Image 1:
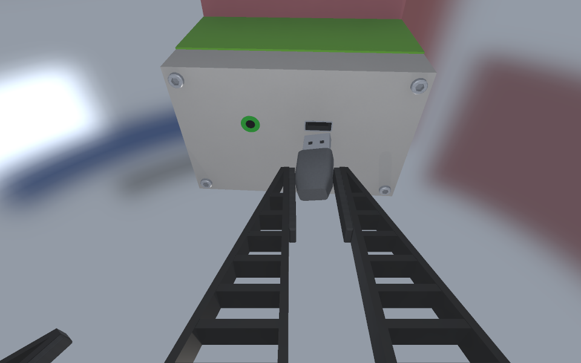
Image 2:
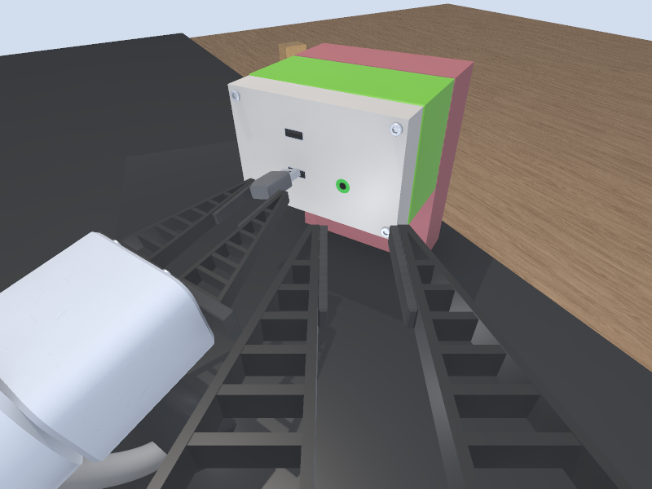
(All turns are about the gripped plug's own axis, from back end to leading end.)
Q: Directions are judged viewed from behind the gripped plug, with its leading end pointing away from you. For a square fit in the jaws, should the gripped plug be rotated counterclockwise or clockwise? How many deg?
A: clockwise, 15°
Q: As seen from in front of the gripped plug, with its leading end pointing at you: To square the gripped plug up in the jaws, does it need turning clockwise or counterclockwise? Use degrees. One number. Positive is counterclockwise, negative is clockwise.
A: 15
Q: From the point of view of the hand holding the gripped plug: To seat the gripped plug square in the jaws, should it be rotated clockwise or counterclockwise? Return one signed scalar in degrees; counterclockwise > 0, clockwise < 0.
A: -15
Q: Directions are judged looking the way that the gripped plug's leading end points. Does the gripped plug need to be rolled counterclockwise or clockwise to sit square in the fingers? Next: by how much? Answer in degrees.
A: clockwise, 15°
